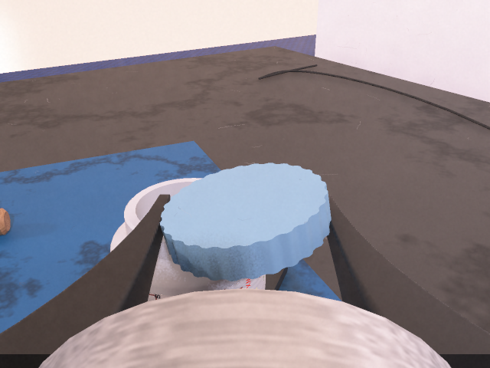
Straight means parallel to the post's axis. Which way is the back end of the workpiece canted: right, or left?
It's canted left.
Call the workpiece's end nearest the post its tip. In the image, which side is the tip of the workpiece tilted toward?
Right
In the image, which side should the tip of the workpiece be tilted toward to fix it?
Left
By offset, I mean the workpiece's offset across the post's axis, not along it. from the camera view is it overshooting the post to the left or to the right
to the right
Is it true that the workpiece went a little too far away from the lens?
No
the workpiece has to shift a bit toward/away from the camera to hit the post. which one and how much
away, 30.5 mm
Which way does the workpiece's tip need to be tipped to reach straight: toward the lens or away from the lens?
Away from the lens, by 2.4°.
